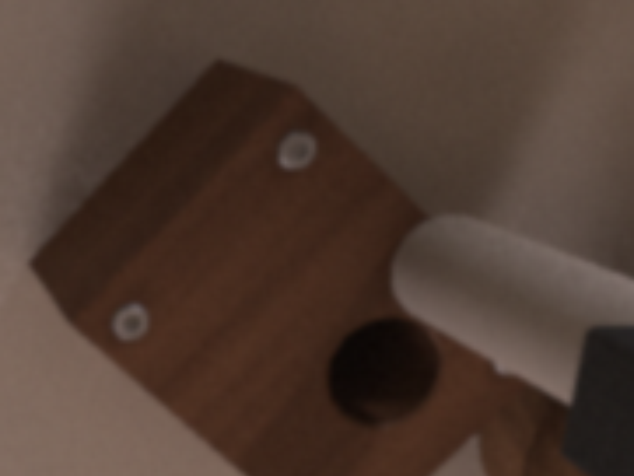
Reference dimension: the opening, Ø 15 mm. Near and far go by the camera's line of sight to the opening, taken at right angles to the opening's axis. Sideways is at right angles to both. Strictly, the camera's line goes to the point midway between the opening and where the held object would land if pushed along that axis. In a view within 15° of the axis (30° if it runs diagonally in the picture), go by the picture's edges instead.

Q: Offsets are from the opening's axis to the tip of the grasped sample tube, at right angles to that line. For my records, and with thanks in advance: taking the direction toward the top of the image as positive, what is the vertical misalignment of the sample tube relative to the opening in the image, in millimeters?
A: +15.0 mm
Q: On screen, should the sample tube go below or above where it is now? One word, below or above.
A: below
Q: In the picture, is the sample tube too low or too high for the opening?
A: It's too high in the picture.
